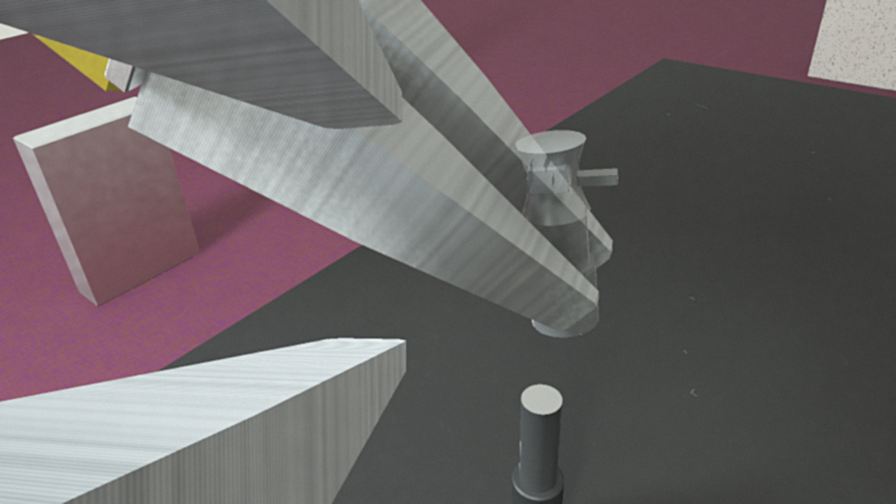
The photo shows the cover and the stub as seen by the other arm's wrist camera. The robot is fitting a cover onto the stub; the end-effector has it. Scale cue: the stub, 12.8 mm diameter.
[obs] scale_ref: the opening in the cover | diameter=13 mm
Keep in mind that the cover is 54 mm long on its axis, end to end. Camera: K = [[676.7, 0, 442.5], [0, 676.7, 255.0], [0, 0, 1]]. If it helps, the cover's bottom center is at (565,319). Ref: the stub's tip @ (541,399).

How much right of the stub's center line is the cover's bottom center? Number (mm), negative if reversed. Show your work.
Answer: Bottom at (565,319), stub at (541,399)
Gap along the axis ≈ 30.7 mm
Pushed straight on, it lands at (560,395)
Its miss has a component of 18.3 px right
Scale that way ≈ 3.23 px/mm
Offset = 18.3 / 3.23 = 5.7 mm
Answer: 5.7

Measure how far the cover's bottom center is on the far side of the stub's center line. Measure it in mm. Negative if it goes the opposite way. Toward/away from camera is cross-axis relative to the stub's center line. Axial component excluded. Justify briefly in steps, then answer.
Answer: Bottom at (565,319), stub at (541,399)
Gap along the axis ≈ 30.7 mm
Pushed straight on, it lands at (560,395)
Its miss has a component of 5.0 px farther from the camera
Scale that way ≈ 2.3 px/mm
Offset = 5.0 / 2.3 = 2.2 mm
Answer: 2.2

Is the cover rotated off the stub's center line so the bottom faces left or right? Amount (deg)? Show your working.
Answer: Bottom at (565,319)
50 mm back along its center line: (551,155)
If it were straight, that would be at (575,163)
The difference has a component of 25.3 px left
At about 4.0 px/mm, that's 25.3 / 4.0 = 6.3 mm
Its top leans asin(6.3 / 50) = 7° that way, so its bottom points right
Answer: Right, 7 degrees

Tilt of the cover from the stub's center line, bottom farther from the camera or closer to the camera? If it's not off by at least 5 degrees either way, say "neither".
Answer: Closer

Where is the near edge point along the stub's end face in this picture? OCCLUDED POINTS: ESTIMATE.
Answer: (540,414)

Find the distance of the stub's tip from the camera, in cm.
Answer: 21.9 cm

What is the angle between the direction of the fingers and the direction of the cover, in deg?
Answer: 45 degrees

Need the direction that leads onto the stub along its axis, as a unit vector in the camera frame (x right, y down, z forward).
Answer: [0.05, 0.83, 0.55]

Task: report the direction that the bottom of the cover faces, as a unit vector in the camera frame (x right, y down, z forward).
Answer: [0.15, 0.89, 0.44]

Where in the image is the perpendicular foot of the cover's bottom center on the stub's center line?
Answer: (545,323)
